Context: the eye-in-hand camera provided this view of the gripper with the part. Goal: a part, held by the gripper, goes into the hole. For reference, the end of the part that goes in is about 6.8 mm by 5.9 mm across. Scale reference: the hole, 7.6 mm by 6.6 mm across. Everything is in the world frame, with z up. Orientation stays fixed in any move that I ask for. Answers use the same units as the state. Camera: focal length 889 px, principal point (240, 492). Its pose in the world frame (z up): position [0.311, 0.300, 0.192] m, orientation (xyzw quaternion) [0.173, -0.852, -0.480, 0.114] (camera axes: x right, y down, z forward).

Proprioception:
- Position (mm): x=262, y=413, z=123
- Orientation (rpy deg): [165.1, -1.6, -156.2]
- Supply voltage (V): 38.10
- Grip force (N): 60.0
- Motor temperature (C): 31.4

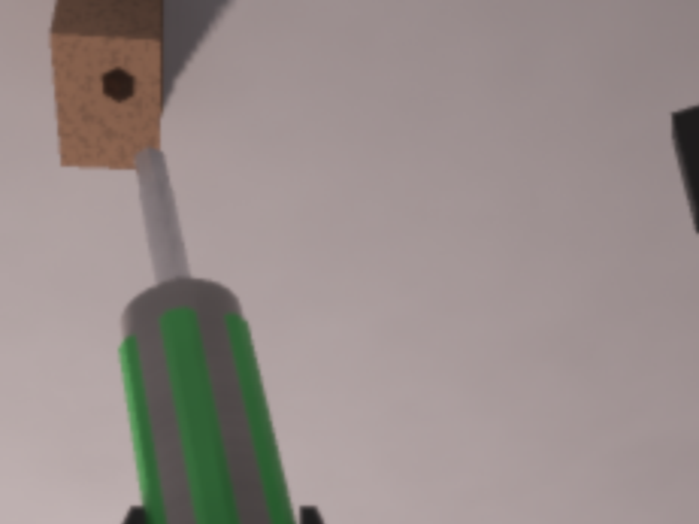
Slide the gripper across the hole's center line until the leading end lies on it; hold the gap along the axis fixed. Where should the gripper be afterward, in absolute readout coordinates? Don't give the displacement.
x=271, y=407, z=122
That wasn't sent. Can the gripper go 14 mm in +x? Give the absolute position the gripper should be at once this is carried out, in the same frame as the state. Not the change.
x=276, y=413, z=123
